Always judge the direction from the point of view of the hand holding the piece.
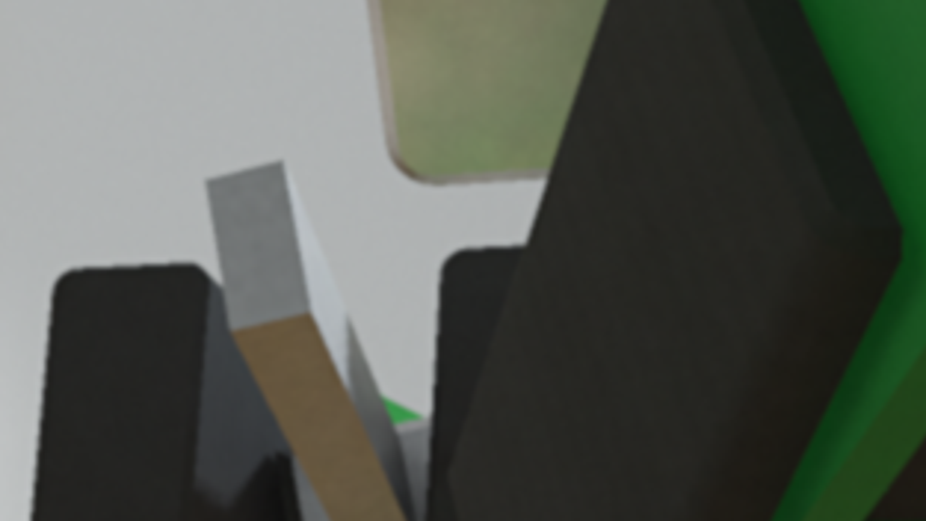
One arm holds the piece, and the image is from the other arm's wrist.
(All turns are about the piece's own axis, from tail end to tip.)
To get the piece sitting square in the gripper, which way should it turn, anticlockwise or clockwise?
Anticlockwise
